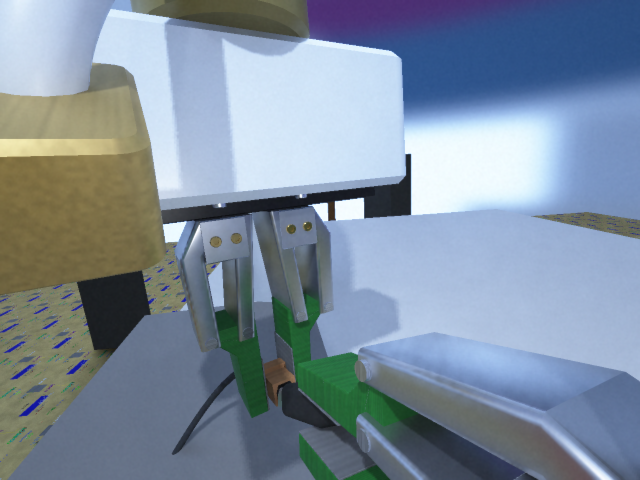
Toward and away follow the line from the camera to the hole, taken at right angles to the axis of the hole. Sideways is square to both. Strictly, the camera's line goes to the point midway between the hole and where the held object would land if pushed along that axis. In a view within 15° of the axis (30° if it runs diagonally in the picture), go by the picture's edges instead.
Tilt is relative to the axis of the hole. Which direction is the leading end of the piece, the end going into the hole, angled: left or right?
left
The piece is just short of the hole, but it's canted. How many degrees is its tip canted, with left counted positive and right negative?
+12°
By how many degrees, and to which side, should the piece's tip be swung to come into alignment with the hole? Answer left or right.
12 degrees, right
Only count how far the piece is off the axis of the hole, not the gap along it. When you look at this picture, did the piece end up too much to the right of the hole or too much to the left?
left
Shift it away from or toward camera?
Toward
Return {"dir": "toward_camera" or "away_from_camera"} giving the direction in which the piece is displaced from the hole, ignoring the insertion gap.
{"dir": "away_from_camera"}
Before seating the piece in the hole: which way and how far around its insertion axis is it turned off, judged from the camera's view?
clockwise 16°
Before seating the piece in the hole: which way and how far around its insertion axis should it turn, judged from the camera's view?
counterclockwise 16°
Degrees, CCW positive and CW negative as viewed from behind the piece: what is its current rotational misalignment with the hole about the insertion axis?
-16°
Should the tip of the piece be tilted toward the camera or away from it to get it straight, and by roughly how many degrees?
Toward the camera, 12°
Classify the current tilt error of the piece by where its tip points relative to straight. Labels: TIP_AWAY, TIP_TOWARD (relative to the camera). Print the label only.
TIP_AWAY
